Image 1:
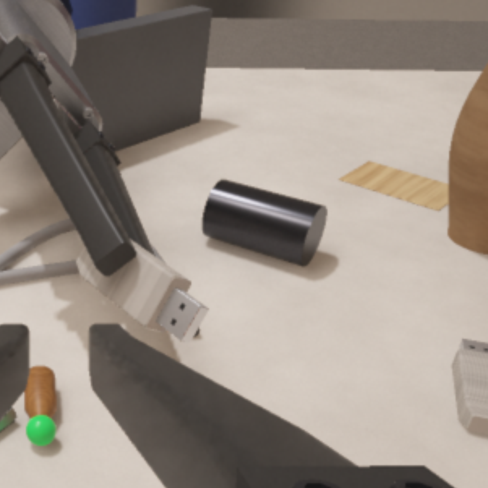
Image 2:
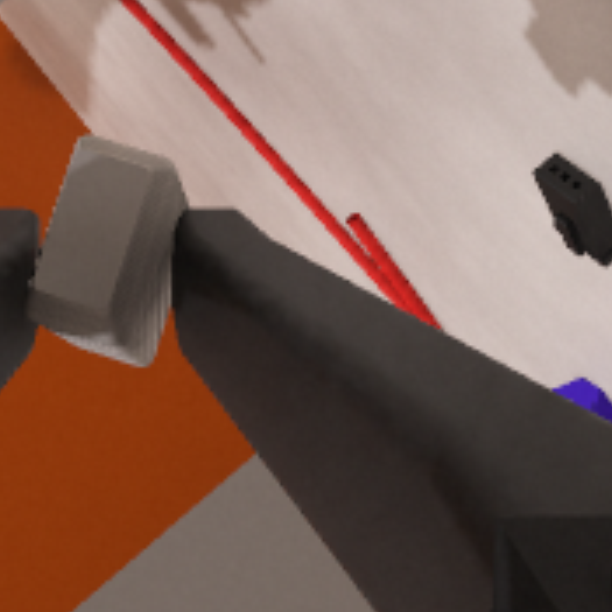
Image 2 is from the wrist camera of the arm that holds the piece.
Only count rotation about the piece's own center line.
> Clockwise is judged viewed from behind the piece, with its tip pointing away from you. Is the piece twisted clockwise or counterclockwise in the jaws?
clockwise

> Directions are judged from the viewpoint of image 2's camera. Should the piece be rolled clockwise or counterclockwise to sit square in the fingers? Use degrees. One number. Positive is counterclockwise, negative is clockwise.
+18

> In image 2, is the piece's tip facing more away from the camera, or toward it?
away

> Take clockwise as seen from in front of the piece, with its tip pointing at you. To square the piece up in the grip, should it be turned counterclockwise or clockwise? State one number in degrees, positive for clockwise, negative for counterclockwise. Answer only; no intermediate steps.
+18

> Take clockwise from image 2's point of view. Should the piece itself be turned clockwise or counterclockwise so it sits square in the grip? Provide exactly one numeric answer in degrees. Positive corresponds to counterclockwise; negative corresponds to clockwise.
+18
